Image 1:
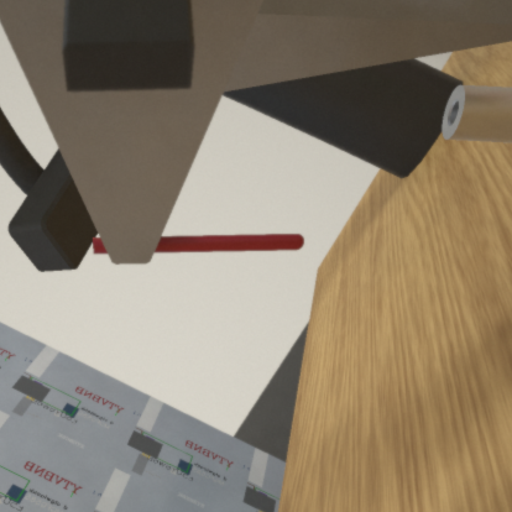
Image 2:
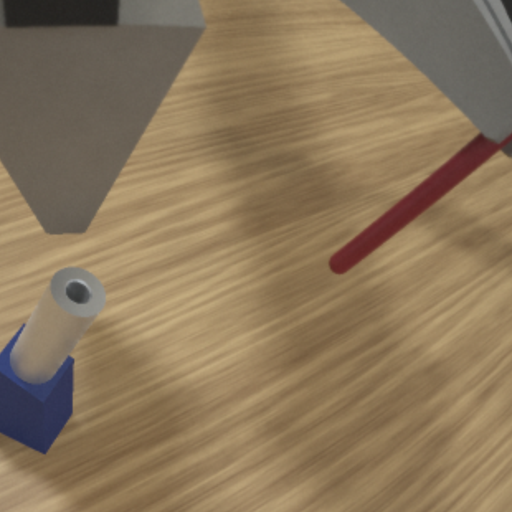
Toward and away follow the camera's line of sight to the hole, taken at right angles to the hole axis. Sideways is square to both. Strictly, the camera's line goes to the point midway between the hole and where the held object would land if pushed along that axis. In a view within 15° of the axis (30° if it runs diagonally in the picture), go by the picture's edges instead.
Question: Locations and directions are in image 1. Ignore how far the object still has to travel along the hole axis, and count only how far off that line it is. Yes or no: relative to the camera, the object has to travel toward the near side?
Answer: No
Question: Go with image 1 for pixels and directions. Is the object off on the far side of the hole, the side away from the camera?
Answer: No
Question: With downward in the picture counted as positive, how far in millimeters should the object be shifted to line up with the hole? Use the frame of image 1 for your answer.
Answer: -35 mm
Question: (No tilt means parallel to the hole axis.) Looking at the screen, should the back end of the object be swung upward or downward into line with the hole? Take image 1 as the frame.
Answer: upward
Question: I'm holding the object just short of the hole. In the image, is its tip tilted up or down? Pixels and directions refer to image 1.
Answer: Up
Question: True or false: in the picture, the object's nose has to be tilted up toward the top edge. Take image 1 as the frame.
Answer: False
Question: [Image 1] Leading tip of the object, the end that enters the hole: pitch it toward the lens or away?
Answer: Toward the lens
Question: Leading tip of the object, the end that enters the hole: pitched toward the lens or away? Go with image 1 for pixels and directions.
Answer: Away
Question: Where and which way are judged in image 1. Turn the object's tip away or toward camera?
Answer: toward
